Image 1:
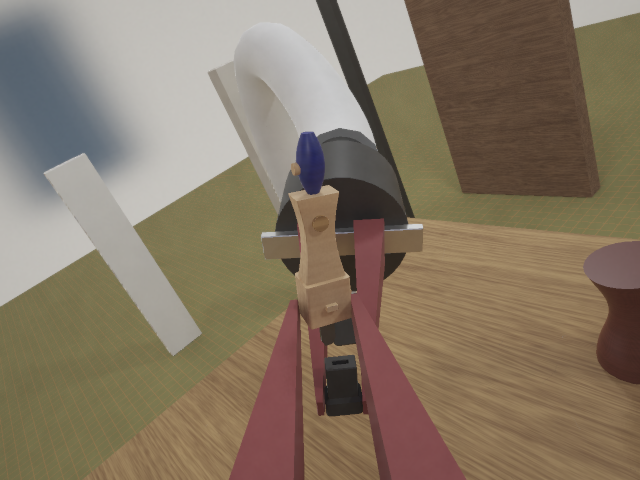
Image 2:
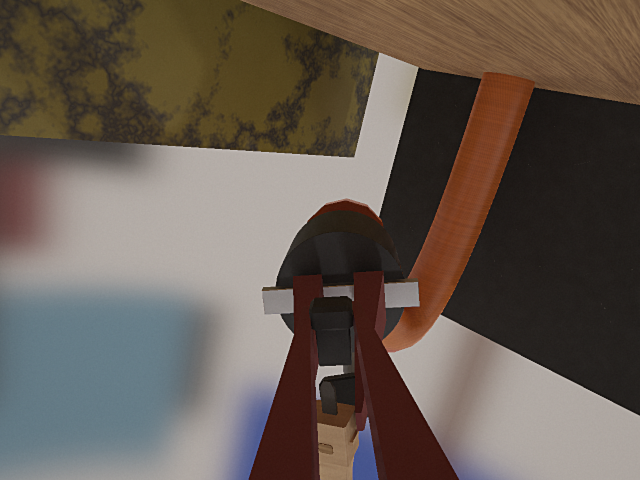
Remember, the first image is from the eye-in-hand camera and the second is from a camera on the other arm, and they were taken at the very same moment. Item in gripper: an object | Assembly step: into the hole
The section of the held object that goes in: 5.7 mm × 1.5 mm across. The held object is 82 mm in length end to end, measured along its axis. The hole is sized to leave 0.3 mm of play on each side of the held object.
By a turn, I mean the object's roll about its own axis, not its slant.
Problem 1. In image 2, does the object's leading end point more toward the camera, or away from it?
Toward
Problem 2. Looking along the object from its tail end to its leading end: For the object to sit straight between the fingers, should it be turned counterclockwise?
No
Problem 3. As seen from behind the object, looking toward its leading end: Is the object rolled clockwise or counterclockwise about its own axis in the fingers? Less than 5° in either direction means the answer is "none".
Counterclockwise
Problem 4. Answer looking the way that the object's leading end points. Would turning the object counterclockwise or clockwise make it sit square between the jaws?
Clockwise
